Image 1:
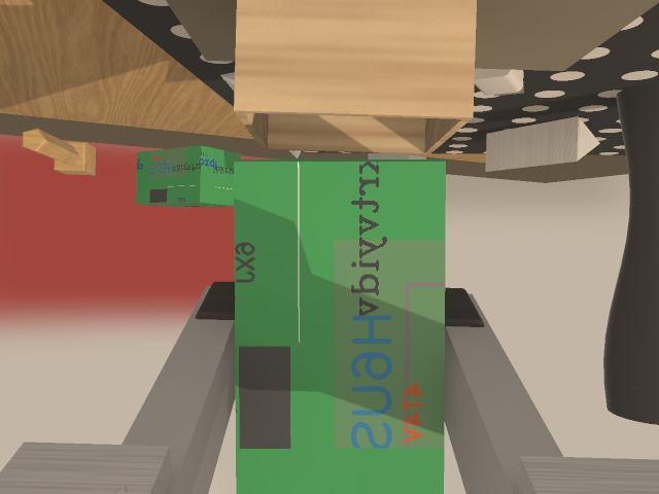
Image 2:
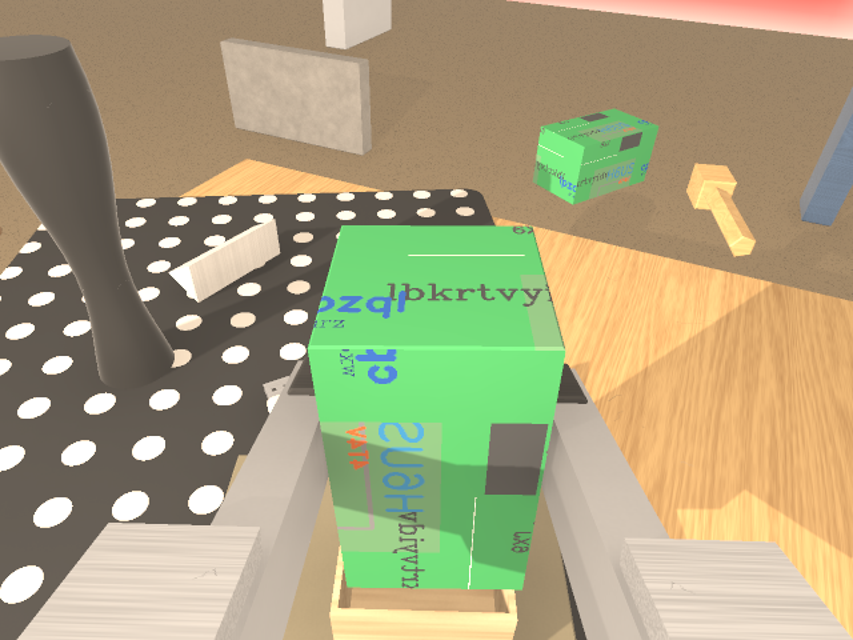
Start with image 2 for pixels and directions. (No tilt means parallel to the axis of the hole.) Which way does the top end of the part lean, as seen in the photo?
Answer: Left
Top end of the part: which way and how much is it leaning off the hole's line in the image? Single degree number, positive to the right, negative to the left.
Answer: -2°
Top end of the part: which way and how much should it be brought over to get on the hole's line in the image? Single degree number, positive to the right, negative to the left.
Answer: 2°
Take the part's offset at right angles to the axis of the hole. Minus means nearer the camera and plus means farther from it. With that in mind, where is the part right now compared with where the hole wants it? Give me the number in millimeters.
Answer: +1.0 mm
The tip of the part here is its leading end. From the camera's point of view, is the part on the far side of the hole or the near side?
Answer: The far side
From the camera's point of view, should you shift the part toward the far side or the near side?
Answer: The near side
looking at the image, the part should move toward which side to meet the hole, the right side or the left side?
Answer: the left side
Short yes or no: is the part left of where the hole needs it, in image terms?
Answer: No
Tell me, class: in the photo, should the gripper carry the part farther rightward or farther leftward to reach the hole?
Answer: It should carry it farther leftward.
